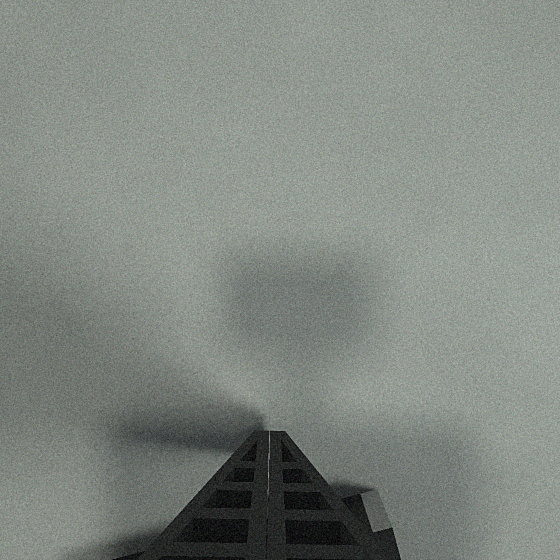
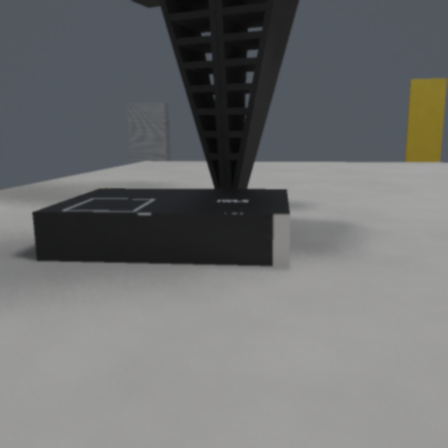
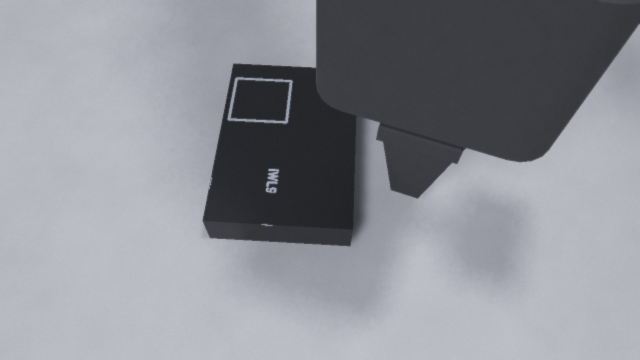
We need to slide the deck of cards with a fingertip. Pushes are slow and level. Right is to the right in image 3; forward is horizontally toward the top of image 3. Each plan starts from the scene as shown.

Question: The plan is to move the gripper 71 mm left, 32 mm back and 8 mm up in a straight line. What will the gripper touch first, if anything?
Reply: The deck of cards

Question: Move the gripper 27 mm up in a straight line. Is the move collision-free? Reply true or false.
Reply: true

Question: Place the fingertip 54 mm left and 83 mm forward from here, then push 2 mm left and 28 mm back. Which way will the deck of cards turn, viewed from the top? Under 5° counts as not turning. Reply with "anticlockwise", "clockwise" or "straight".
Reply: straight

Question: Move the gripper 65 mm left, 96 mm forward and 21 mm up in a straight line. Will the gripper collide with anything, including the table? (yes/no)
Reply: yes

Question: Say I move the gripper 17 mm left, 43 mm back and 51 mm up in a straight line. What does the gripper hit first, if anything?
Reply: Nothing

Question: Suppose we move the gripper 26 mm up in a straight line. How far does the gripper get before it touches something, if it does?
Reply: All the way

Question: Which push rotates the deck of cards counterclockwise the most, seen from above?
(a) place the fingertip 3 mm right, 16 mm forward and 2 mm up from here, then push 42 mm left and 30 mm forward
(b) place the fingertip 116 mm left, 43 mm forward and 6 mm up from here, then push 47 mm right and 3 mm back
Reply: (a)

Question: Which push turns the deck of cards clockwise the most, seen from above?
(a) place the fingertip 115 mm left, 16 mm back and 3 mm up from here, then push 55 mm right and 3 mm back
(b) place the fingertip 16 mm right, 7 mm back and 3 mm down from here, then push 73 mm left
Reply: (b)
